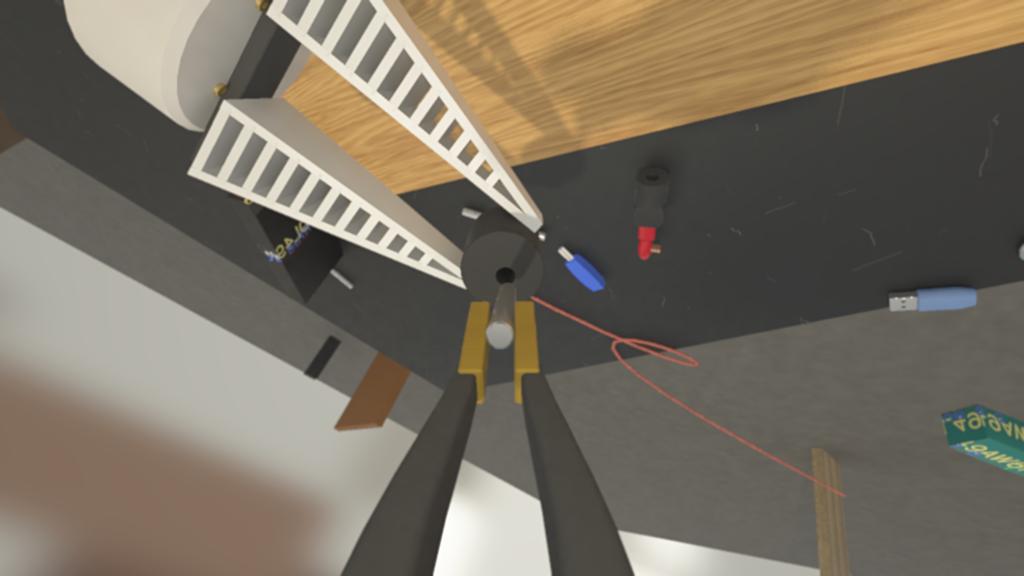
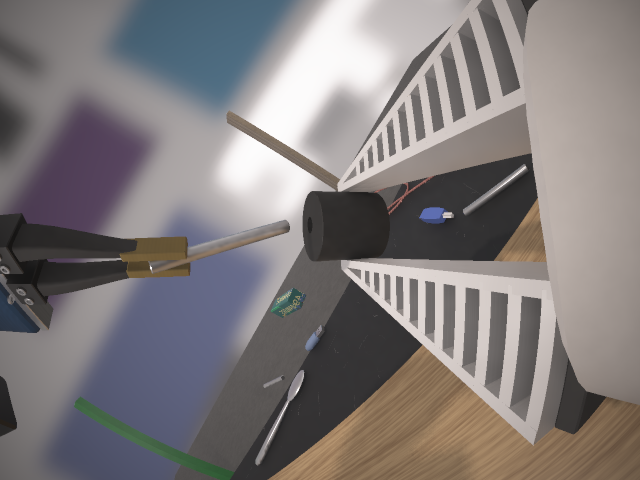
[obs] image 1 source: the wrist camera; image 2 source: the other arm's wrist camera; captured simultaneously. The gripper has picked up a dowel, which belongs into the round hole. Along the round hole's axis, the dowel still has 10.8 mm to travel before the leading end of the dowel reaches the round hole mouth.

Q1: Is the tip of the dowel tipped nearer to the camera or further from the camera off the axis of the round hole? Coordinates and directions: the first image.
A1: Further
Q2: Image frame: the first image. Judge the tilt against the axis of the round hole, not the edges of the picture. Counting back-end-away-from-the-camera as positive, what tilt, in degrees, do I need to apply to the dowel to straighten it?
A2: 19 degrees
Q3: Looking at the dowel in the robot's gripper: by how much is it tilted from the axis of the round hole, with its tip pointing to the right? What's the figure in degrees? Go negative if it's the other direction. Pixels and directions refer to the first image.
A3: 1
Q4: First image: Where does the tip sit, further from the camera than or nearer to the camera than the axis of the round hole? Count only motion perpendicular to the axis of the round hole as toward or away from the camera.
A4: Further
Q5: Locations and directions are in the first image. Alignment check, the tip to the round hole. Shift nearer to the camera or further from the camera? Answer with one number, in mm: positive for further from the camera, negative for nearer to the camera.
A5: -0.8
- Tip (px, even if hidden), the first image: x=507, y=291
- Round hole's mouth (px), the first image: x=505, y=276
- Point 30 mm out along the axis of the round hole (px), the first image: x=503, y=315
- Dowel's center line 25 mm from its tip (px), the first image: x=505, y=302
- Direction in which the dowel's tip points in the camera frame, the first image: [0.02, -0.14, 0.99]
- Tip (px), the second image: x=287, y=225
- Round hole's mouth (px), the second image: x=309, y=225
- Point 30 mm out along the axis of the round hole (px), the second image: x=246, y=226
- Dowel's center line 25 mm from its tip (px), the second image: x=238, y=240
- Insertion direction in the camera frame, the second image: [0.95, -0.04, 0.31]
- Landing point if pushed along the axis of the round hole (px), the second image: x=309, y=225
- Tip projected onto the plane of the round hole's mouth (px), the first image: x=508, y=278
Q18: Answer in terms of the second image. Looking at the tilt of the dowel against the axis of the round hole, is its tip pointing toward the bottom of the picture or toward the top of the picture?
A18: Up
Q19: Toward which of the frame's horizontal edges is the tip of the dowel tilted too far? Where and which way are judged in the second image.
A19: Toward the top edge
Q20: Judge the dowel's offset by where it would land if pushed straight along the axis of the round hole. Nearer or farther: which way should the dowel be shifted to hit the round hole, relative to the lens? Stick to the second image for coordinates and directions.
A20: Nearer
